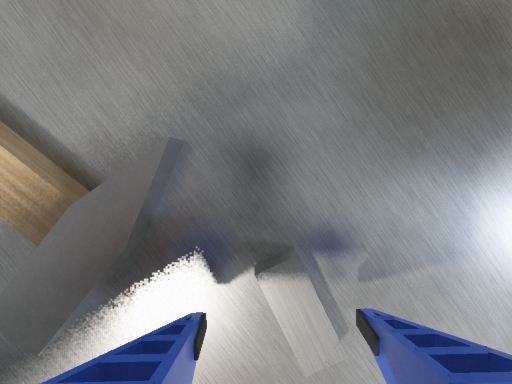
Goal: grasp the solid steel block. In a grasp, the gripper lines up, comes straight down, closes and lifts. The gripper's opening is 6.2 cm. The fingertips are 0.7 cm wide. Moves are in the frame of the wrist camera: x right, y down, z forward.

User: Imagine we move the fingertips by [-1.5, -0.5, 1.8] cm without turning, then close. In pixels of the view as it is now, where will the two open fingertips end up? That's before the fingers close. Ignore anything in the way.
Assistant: [180, 294] and [311, 291]

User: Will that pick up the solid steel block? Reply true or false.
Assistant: false
